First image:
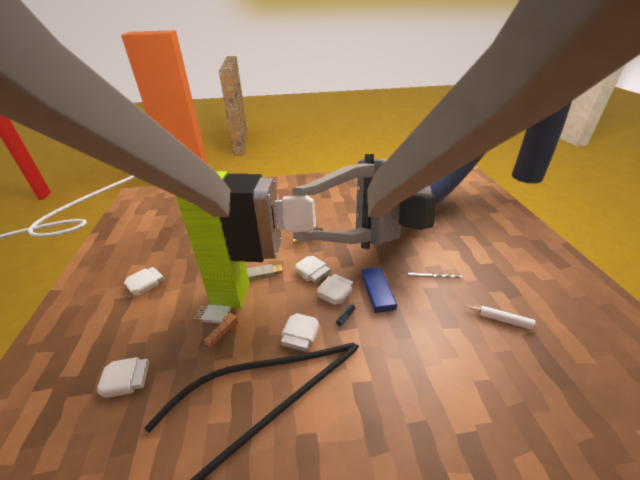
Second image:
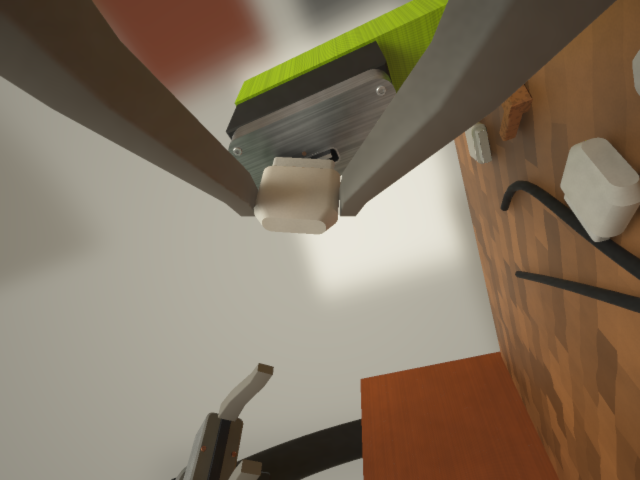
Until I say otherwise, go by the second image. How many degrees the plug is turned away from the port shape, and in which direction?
23.3° clockwise
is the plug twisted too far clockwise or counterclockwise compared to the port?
clockwise
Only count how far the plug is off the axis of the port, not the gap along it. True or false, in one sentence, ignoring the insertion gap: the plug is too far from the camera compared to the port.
False, it is not too far from the camera.
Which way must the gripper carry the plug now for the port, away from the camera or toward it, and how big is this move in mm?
Away from the camera, 2 mm.
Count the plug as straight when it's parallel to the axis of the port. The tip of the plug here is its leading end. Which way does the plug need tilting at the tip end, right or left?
Left
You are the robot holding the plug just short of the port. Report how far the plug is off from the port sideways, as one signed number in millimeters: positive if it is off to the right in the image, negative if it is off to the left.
-3 mm
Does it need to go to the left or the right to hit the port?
right
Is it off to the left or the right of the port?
left
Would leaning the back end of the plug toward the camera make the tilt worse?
No
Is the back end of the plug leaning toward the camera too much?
No
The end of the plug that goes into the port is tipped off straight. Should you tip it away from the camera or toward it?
away
